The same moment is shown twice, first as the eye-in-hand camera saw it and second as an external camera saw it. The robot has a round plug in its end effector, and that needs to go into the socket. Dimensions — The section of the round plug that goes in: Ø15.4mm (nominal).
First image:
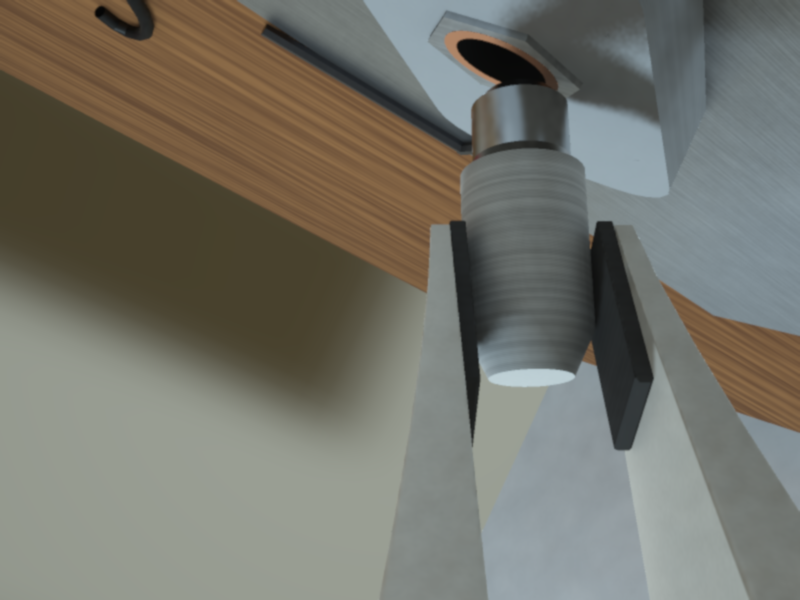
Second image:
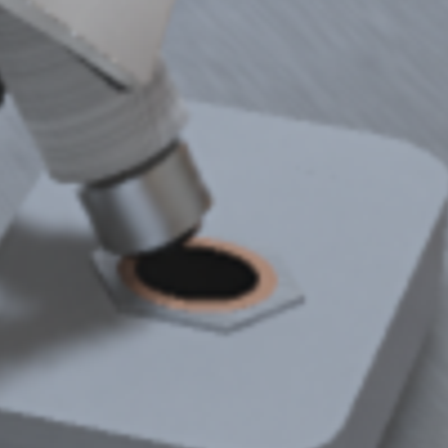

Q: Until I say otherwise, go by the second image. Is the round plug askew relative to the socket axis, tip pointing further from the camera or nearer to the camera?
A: nearer
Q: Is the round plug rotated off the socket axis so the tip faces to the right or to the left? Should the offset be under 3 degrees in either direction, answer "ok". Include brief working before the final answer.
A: Tip at (164, 237)
20 mm back along its center line: (98, 102)
If it were straight, that would be at (175, 94)
The difference has a component of 75.7 px to the left
At about 8.03 px/mm, that's 75.7 / 8.03 = 9.4 mm
Its rear end leans asin(9.4 / 20) = 28° that way, so its tip points to the right
Answer: right
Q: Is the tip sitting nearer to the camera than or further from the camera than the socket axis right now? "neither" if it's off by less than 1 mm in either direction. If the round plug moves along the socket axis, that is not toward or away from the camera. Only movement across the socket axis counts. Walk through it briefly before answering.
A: The second image: tip at (164, 237), socket at (196, 273)
The first image: tip at (518, 96), socket at (500, 64)
Let g be the gap along the axis, d the offset away from the second image's camera, and s the offset to the right in the second image
s ≈ -4.4 mm
In the second image it looks 4.2 mm out along the axis: 0.89 g + 0.46 d = 4.2
In the first image it looks 4.7 mm across the axis (right is positive): 0.57 d - 0.82 s = 4.7
Solving: g = 3.7 mm, d = 1.9 mm
Answer: further
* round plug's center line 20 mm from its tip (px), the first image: (523, 211)
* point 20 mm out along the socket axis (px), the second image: (207, 131)
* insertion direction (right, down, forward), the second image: [-0.02, 0.94, 0.34]
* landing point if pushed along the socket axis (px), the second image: (162, 263)
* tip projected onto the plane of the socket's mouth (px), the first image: (528, 75)
